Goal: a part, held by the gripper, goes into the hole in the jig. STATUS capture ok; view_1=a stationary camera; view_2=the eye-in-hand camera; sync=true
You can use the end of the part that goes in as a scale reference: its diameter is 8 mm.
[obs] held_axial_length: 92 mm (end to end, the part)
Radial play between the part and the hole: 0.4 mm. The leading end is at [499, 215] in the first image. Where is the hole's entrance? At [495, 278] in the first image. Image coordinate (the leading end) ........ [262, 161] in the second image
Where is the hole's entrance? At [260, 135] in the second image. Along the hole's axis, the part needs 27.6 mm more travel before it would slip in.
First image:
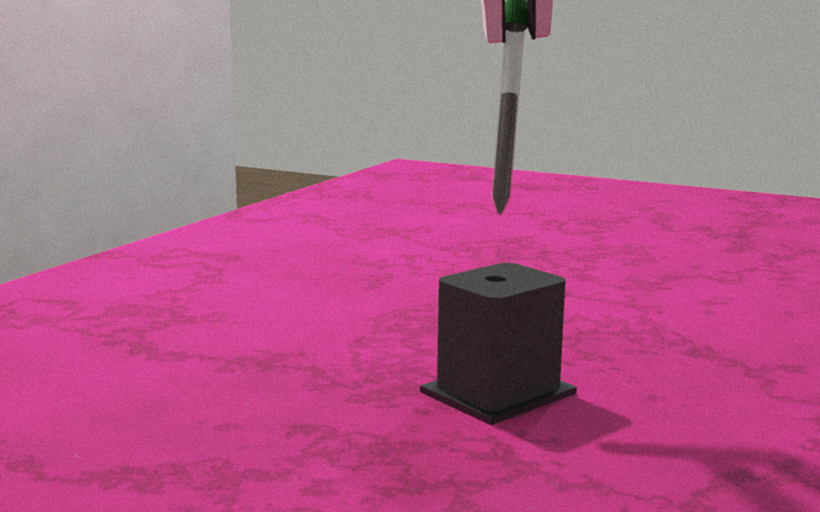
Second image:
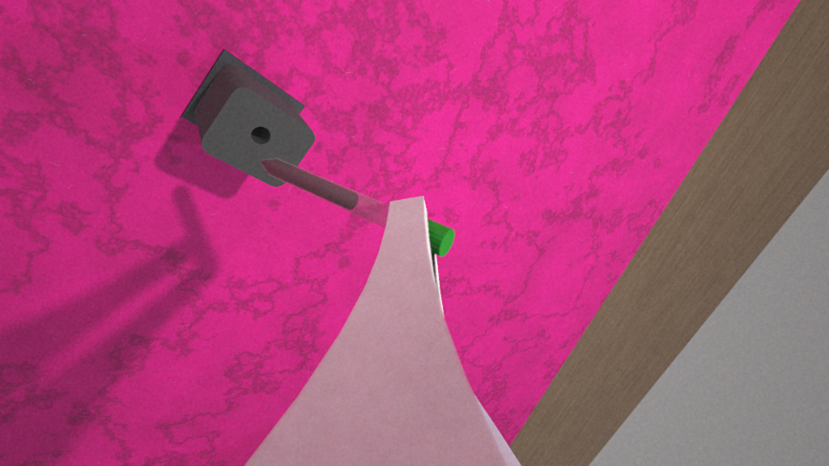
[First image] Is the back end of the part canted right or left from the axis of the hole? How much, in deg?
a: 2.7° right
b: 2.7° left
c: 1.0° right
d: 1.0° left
a
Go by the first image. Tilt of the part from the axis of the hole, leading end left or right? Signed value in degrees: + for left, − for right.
2.7
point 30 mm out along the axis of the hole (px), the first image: [498, 207]
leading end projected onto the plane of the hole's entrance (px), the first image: [497, 281]
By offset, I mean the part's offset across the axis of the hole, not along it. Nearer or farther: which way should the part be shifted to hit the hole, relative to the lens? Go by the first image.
Farther
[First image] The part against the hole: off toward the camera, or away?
toward the camera
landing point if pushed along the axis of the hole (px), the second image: [252, 138]
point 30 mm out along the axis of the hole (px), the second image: [273, 160]
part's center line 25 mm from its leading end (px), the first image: [504, 155]
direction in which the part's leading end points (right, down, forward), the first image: [-0.10, 0.97, -0.23]
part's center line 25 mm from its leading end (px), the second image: [303, 179]
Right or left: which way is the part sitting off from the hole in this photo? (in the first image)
right
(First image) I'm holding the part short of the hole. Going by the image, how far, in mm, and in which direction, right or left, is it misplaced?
0.6 mm, right
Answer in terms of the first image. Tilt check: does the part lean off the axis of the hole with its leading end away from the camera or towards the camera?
towards
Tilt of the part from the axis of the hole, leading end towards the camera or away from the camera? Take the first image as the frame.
towards
